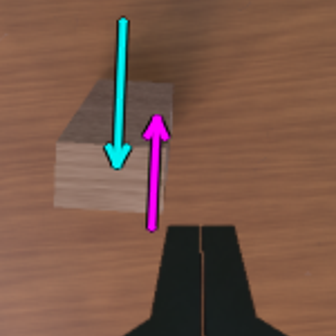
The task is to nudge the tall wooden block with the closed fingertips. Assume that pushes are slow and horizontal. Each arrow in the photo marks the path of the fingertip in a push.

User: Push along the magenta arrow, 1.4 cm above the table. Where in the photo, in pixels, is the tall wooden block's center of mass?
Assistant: (124, 134)

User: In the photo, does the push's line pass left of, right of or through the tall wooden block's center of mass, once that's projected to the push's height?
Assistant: Right of it

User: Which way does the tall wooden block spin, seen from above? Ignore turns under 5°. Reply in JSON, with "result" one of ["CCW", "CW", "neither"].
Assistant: {"result": "CCW"}
